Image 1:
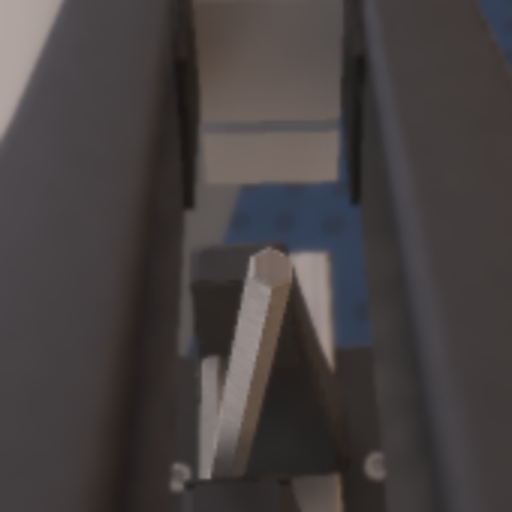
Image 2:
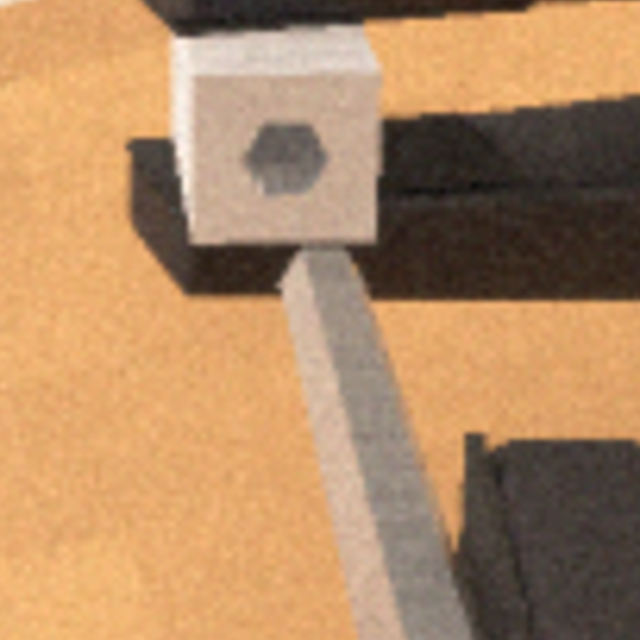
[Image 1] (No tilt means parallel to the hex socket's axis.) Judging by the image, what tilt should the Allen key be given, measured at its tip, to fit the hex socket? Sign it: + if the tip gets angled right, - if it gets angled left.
-7.3°
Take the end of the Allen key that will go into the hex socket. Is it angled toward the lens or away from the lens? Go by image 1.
Toward the lens
